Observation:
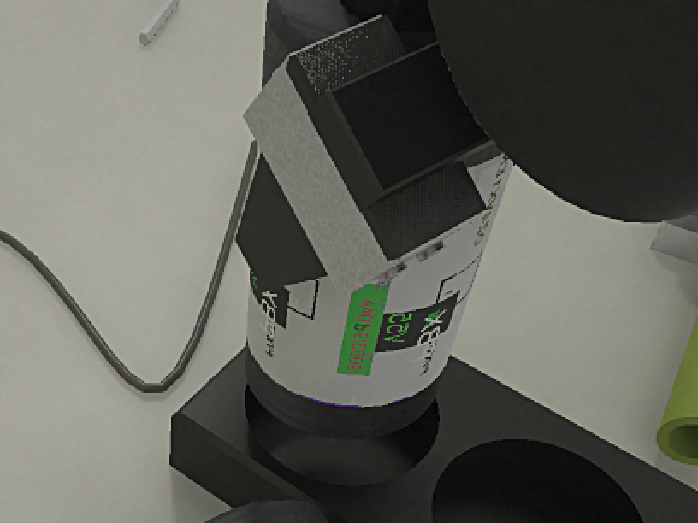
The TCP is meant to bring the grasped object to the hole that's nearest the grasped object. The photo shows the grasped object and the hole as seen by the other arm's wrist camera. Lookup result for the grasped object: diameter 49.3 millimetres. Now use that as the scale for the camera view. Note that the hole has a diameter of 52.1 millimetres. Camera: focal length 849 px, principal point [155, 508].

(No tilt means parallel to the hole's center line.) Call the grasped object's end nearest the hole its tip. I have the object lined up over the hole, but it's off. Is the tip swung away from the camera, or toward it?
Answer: Toward the camera.
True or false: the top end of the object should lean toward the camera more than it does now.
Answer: True
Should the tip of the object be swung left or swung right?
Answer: It should be swung left.
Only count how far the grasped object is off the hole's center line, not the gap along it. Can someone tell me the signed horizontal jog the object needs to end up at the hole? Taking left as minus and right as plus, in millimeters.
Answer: +2.8 mm
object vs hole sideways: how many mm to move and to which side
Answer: 2.8 mm, right
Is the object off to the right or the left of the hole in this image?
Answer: The left
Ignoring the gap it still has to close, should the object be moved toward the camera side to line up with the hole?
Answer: Yes
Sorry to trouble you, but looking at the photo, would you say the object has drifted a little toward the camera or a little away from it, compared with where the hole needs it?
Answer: away
